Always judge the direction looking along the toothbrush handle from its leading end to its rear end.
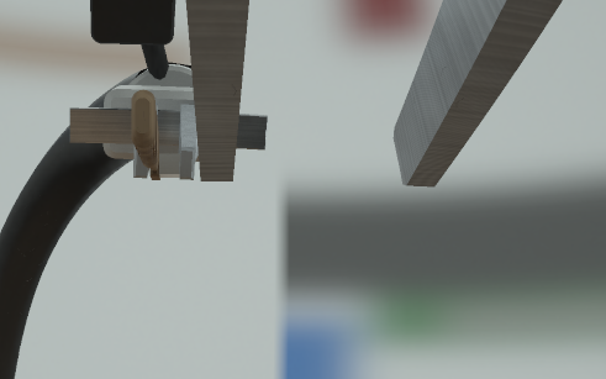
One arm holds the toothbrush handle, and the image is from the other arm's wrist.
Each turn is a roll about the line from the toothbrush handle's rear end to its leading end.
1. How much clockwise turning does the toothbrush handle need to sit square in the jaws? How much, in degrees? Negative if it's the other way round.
3
